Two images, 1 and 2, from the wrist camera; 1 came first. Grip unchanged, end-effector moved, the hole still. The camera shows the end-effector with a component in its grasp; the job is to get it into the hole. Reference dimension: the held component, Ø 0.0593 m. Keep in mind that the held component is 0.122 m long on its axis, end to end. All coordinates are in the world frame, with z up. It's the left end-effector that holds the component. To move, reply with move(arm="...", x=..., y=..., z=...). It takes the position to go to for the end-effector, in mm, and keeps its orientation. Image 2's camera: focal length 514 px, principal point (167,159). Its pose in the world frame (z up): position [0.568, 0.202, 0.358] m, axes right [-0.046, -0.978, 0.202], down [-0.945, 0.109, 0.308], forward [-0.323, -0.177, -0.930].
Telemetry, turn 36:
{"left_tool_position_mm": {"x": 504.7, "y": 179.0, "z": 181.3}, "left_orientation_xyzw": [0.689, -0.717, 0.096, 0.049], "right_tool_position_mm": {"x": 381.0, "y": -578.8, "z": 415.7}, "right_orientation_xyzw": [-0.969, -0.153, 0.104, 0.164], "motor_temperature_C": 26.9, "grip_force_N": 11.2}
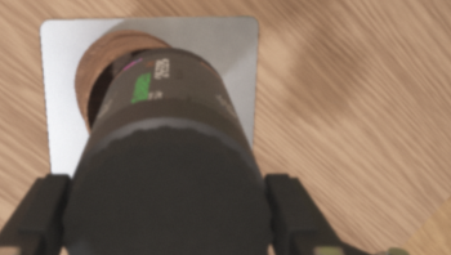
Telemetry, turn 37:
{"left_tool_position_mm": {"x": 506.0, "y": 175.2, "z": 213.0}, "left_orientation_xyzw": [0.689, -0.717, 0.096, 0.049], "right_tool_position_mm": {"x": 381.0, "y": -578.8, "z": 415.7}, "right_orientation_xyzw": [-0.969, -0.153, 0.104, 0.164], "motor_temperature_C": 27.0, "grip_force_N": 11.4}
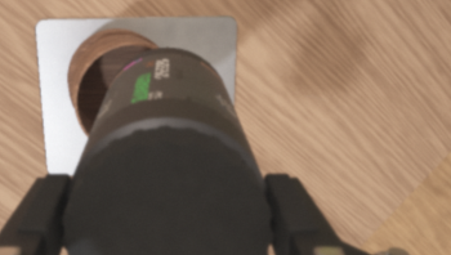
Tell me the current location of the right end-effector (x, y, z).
{"x": 381.0, "y": -578.8, "z": 415.7}
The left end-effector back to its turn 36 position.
move(arm="left", x=504.7, y=179.0, z=181.3)
